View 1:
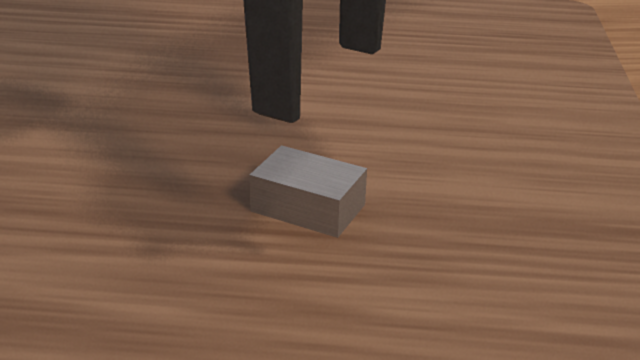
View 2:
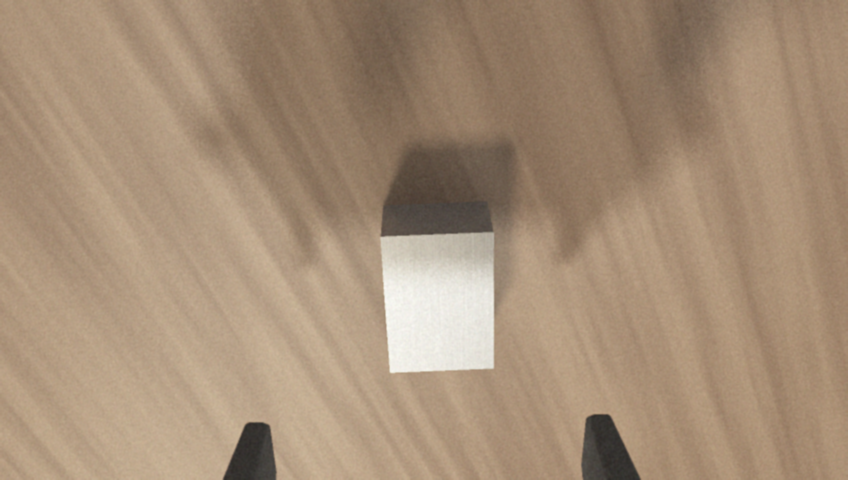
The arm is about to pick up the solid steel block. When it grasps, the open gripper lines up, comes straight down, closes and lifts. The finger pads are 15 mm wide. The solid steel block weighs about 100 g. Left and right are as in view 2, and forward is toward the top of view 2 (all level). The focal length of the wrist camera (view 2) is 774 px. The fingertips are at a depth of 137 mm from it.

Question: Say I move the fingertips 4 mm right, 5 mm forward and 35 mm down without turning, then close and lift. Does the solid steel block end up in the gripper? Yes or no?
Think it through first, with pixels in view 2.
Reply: Open fingertips: [314, 317] and [570, 311]
Their height above the table: 18 mm
Way in: clear.
Between the pads: nothing. They close 3 mm short of it.
Answer: No
